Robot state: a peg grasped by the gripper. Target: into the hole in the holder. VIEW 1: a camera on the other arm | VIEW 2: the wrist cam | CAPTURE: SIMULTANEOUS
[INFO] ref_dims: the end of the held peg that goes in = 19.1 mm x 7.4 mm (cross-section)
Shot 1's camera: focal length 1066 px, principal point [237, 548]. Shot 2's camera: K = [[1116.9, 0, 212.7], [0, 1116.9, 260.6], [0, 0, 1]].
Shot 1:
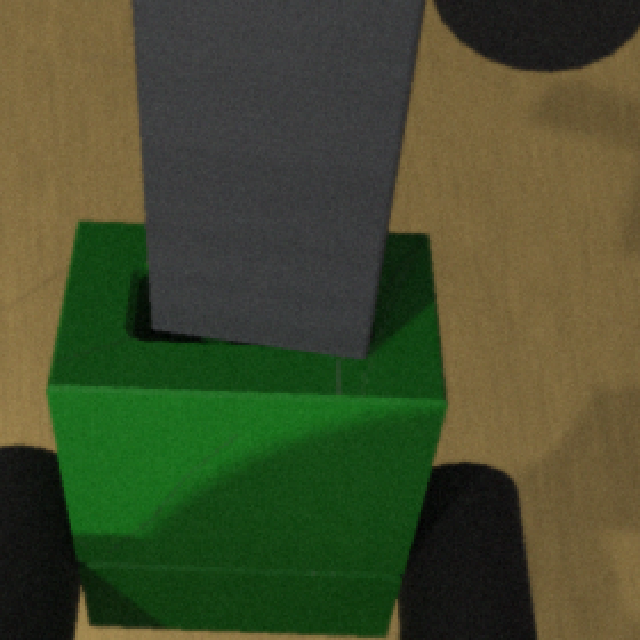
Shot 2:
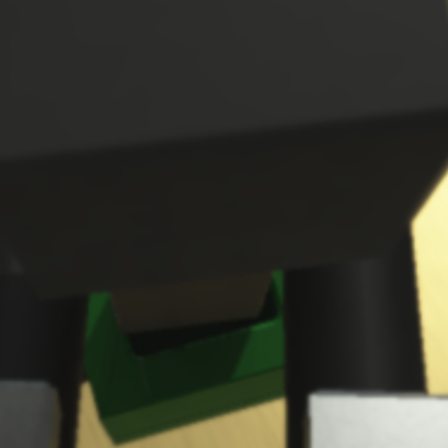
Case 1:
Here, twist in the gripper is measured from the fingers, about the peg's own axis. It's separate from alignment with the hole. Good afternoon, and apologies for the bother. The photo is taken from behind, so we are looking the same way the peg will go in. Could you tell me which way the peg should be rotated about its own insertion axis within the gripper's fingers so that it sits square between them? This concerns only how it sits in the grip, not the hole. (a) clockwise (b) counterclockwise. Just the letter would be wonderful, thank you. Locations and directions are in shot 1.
a
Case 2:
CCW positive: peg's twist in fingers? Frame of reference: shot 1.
+9°
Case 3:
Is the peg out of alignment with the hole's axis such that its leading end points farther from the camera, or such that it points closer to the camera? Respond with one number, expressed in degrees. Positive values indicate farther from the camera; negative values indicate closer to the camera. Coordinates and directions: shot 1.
0
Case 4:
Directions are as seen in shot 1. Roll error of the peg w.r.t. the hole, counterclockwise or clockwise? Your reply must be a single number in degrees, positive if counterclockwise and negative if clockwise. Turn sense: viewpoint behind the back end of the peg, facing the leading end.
-8
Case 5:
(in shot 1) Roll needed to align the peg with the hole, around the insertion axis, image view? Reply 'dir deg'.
ccw 8
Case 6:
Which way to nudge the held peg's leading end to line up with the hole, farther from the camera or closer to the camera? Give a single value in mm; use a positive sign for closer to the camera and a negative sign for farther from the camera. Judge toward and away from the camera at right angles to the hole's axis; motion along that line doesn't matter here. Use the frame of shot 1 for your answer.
-1.5
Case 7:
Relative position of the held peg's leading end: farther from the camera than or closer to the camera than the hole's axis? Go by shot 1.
closer
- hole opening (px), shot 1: [250, 304]
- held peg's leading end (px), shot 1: [264, 315]
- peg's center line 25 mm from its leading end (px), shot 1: [279, 45]
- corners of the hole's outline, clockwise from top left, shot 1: [140, 266], [363, 275], [366, 344], [131, 335]
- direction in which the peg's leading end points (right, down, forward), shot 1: [-0.02, 0.57, 0.82]
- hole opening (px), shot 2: [198, 306]
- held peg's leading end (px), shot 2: [186, 298]
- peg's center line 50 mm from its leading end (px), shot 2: [190, 180]
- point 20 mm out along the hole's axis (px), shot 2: [201, 271]
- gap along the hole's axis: 0.1 mm
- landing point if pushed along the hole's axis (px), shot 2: [186, 298]
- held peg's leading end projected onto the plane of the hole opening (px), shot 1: [264, 316]
